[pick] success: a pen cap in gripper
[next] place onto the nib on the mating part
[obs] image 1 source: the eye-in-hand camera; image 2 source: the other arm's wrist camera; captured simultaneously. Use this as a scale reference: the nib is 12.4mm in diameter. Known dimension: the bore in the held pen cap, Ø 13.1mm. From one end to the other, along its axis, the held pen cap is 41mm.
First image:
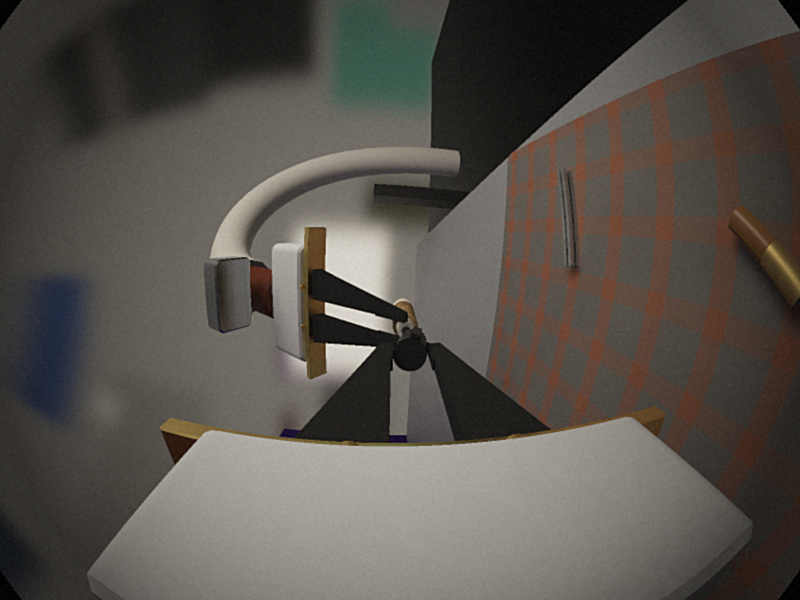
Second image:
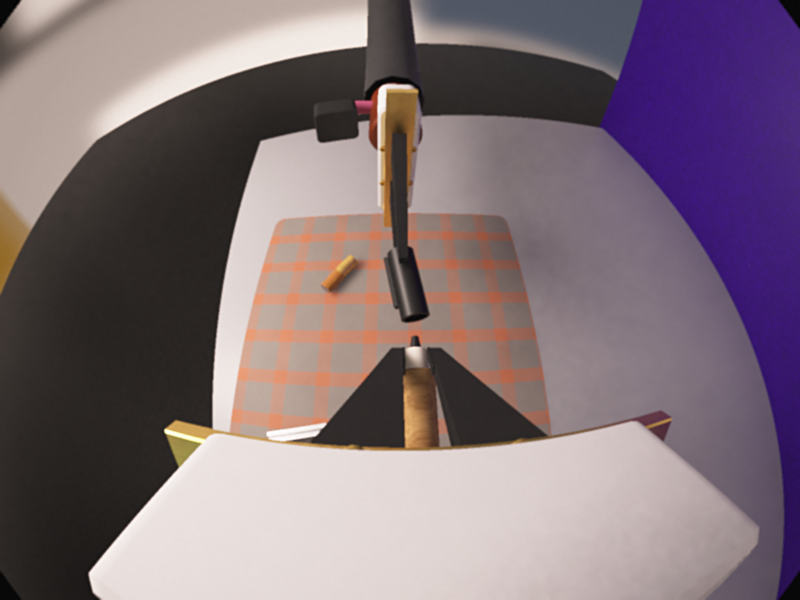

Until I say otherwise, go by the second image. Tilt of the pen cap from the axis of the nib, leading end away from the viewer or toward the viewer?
Away
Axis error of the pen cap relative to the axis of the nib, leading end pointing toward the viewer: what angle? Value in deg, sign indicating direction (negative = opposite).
-7
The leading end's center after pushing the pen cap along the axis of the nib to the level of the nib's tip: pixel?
[416, 339]
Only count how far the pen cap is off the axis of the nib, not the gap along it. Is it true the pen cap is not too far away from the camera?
No
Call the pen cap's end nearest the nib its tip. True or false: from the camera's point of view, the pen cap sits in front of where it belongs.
False
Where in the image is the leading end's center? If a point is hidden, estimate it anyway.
[415, 318]
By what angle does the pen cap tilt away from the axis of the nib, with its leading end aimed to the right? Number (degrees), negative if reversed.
9
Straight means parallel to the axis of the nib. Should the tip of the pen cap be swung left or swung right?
It should be swung left.
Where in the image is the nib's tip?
[414, 336]
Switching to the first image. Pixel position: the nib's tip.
[406, 334]
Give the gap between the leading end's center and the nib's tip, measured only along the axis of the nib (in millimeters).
12 mm
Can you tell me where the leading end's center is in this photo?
[413, 342]
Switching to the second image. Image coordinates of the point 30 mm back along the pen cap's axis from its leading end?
[404, 269]
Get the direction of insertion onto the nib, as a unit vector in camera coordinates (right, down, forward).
[0.04, 0.89, -0.45]
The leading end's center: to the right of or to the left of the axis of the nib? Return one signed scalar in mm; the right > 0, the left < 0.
1
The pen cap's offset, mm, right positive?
1 mm
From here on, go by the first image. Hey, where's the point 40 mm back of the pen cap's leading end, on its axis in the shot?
[409, 354]
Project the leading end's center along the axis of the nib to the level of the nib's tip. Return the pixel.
[412, 336]
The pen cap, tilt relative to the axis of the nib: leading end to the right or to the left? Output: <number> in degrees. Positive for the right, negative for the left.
4
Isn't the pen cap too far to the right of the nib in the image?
Yes
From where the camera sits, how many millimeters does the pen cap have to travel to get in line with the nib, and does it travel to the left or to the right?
3 mm, to the left
